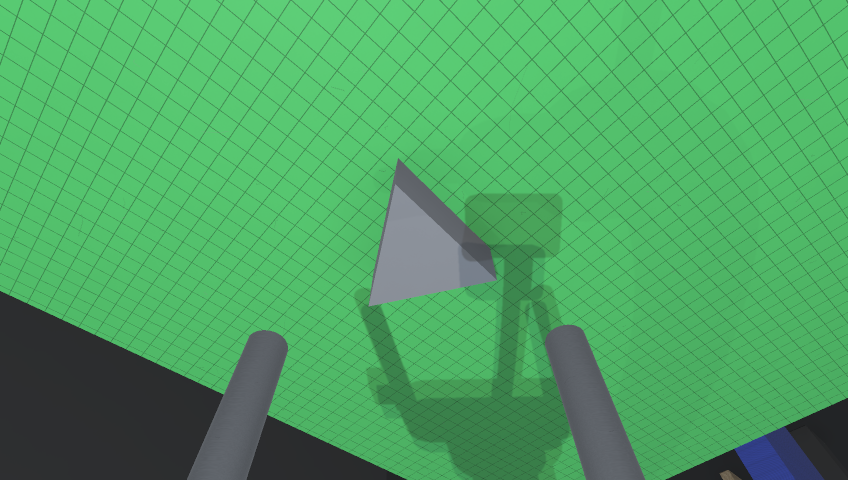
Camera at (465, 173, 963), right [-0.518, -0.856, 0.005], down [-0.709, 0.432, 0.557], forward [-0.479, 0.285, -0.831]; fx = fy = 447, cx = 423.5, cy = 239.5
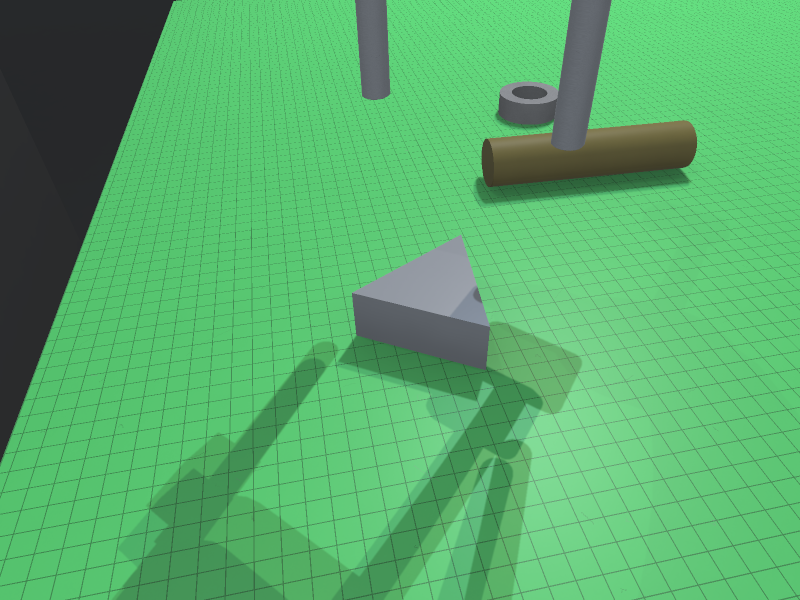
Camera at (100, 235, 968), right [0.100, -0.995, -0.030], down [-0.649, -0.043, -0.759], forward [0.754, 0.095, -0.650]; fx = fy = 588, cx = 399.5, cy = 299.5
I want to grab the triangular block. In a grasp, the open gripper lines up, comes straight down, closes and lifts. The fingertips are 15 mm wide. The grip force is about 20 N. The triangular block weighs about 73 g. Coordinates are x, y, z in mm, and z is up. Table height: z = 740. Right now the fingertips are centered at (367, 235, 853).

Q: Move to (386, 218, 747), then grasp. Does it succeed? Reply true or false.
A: false

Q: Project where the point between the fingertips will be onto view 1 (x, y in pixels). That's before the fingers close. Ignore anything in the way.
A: (426, 154)

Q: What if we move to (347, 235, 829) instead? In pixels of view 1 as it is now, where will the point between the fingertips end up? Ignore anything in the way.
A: (441, 327)

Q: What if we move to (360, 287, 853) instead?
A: (312, 401)

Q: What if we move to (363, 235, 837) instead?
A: (422, 317)

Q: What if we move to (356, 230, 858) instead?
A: (444, 366)
